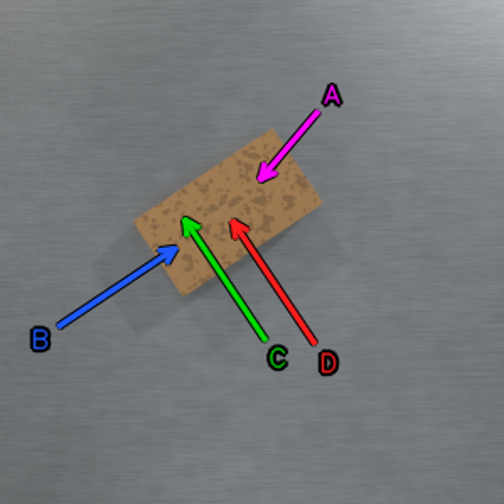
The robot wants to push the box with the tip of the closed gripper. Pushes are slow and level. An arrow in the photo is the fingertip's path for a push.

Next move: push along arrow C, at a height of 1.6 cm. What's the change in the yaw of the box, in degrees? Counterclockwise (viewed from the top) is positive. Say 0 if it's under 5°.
-36
